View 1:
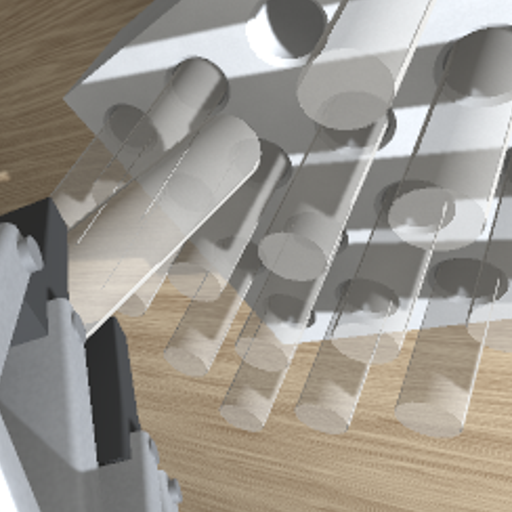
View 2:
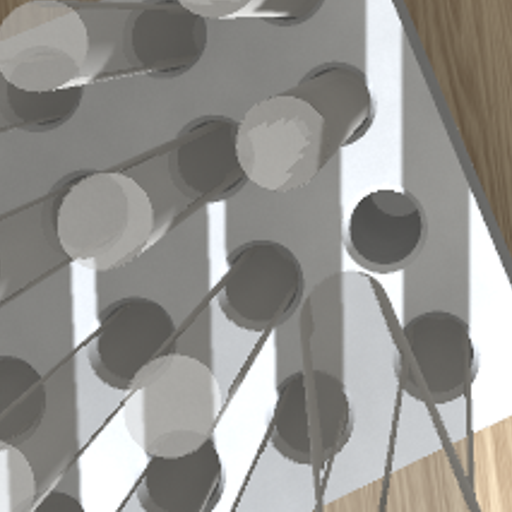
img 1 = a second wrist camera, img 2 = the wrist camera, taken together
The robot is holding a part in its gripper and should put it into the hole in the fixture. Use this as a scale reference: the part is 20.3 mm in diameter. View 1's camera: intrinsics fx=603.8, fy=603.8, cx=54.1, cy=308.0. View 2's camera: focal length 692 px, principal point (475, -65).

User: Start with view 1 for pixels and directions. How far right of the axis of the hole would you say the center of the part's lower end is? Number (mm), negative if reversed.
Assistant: +3.3
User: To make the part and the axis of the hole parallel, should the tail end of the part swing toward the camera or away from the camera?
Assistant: Away
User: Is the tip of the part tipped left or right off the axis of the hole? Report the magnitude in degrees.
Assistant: Right, 10°
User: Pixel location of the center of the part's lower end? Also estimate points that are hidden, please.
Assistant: (227, 148)
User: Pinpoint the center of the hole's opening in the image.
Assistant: (286, 30)
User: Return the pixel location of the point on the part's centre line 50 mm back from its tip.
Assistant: (133, 231)
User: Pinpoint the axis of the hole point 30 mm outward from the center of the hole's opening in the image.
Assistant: (253, 84)
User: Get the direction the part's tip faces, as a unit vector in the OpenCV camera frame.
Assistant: [0.61, -0.55, 0.57]
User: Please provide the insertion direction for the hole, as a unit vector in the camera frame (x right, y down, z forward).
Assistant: [0.50, -0.74, 0.44]
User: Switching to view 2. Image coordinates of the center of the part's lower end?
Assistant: (345, 316)
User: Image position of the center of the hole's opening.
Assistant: (384, 228)
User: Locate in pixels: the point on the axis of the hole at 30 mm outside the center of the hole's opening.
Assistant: (372, 263)
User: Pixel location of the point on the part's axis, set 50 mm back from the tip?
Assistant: (378, 445)
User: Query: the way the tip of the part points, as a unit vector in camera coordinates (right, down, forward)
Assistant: [-0.28, 0.12, 0.95]
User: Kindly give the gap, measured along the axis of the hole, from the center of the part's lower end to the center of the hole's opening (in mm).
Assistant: 57.6 mm
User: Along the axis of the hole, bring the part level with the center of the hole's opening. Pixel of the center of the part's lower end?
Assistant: (375, 235)
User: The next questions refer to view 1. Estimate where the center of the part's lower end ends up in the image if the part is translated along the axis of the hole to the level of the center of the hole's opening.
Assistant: (294, 37)
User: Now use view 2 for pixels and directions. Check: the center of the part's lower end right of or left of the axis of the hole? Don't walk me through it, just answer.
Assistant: Left
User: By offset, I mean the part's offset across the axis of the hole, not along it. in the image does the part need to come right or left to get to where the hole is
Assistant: right
